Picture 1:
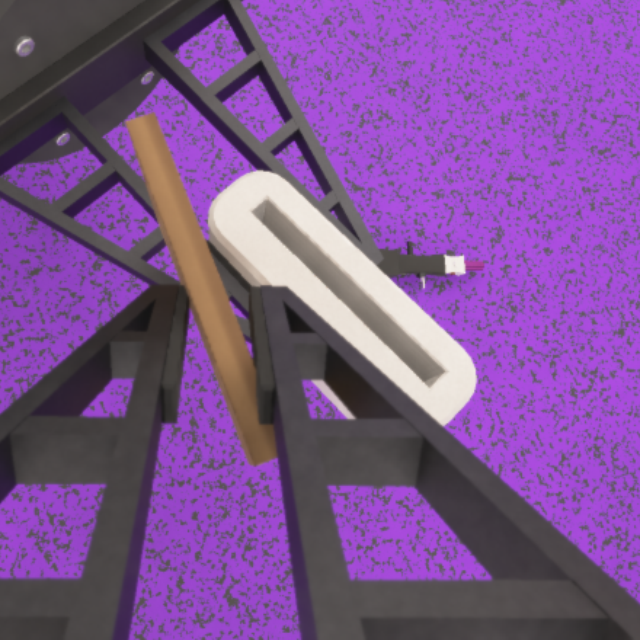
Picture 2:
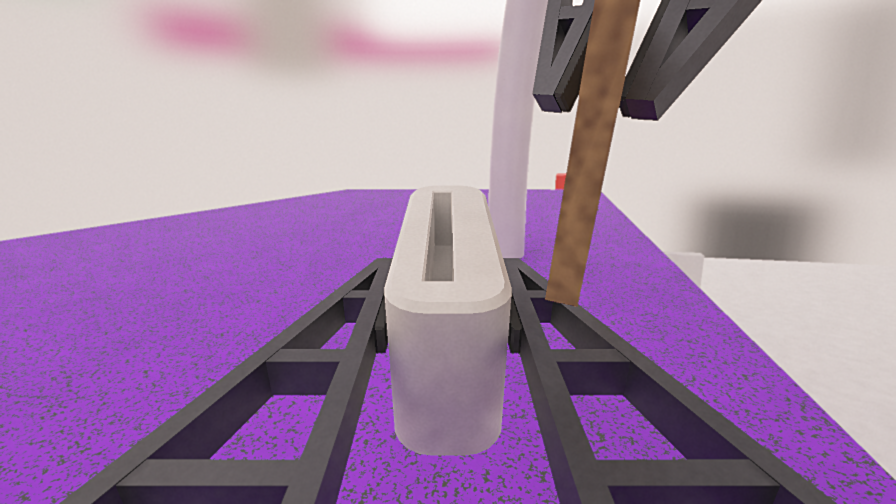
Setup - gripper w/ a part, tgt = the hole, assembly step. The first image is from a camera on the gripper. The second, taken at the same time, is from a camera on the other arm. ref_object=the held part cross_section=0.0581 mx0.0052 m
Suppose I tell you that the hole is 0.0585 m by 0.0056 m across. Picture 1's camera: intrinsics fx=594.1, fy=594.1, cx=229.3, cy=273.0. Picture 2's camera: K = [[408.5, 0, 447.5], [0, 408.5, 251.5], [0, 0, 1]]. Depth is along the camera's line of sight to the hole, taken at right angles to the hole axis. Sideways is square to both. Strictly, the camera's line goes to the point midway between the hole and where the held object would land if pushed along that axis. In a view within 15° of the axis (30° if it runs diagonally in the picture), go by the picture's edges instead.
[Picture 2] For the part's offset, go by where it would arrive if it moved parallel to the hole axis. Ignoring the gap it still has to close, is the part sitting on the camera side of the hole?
Yes
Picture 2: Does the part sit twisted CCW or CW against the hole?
It sits twisted 21.7° CW.
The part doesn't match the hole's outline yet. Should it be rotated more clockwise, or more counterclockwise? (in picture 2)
It should be rotated more counterclockwise.
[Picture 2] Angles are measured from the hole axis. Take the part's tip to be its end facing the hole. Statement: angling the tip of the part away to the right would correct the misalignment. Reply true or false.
true
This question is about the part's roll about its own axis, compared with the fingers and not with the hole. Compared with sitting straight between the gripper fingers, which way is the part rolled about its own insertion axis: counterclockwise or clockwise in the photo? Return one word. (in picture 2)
counterclockwise
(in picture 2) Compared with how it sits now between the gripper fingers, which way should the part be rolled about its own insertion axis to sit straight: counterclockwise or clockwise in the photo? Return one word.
clockwise
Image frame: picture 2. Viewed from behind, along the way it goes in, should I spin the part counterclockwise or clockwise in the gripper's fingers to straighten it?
clockwise
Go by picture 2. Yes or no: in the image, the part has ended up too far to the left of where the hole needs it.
No
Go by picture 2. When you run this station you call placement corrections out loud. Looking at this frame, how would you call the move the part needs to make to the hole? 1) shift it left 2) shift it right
1
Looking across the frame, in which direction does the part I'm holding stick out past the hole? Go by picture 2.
To the right.
